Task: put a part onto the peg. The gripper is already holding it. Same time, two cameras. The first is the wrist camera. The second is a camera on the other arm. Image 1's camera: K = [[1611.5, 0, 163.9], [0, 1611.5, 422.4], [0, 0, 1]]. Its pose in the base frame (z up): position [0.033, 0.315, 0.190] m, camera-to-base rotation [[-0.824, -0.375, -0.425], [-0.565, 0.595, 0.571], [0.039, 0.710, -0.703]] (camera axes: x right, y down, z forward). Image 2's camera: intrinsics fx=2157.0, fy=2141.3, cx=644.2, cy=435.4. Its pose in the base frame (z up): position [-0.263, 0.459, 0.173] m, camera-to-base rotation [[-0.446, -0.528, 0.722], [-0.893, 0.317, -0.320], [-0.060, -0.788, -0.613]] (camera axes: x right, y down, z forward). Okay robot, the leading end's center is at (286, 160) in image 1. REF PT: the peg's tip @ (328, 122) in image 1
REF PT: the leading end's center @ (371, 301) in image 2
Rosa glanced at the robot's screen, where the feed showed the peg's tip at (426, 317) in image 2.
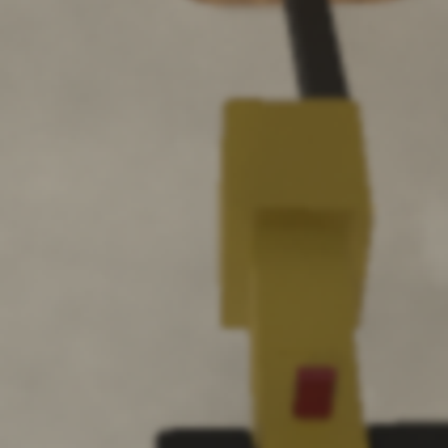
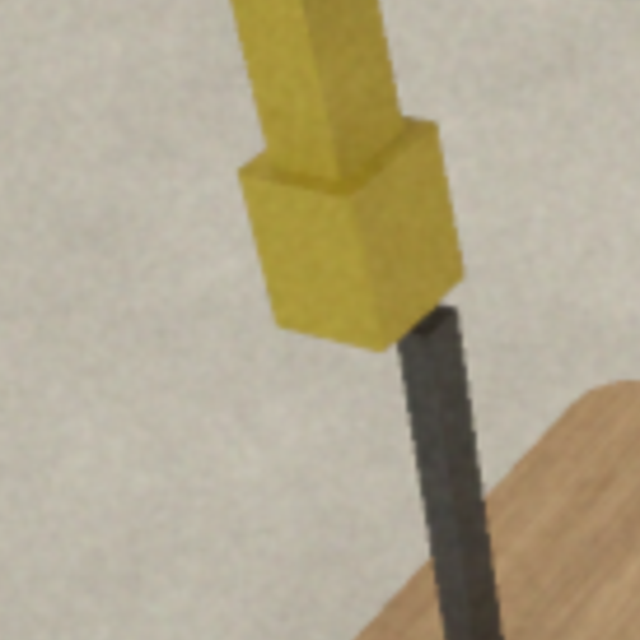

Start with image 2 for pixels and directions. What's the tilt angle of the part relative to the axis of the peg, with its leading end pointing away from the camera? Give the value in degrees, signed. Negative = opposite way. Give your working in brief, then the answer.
If it were straight, the part would be seen about 57° from end-on
It's seen about 58° from end-on
Its back end leans 58 - 57 = 1° away from the camera, so its leading end points towards the camera
Answer: -1
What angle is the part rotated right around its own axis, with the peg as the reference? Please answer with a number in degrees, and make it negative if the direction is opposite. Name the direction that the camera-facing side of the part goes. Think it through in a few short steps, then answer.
Across its leading end, its midline runs from (316, 288) to (427, 315)
Matched to the peg, that would run from (316, 289) to (428, 314)
So it's rolled about 1° left
Answer: -1
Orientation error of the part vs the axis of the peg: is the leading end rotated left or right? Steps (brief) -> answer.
Leading end at (371, 301)
30 mm back along its center line: (323, 80)
If it were straight, that would be at (334, 81)
The difference has a component of 11.3 px left
At about 8.98 px/mm, that's 11.3 / 8.98 = 1.3 mm
Its back end leans asin(1.3 / 30) = 2° that way, so its leading end points right
Answer: right
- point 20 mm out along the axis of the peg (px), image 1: (348, 223)
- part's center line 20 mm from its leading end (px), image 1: (294, 264)
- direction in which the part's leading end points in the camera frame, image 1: [0.01, -0.71, 0.70]
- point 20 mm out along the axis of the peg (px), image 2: (405, 176)
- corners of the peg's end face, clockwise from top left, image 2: (393, 327), (424, 298), (458, 308), (428, 336)
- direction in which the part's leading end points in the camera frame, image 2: [0.11, 0.80, 0.59]
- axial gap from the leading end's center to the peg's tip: 3.0 mm
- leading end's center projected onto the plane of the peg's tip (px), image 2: (374, 321)
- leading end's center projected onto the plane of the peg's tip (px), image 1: (284, 145)
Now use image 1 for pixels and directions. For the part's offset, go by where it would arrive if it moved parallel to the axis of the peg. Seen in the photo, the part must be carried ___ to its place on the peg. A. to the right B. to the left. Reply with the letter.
A
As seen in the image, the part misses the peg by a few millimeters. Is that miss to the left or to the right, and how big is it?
To the left, 5.8 mm
